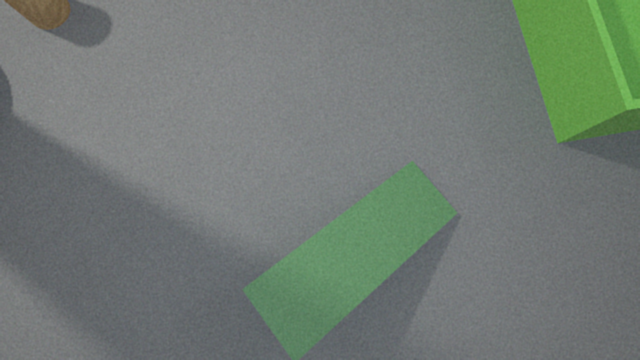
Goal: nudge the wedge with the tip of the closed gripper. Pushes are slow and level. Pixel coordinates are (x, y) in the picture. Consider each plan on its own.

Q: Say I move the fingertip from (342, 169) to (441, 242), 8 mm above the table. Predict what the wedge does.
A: It slides, and turns clockwise by about 40° (seen from above).

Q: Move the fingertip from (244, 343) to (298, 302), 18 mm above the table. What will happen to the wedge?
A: It slides along with almost no turn.

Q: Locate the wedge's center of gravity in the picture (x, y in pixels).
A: (336, 266)
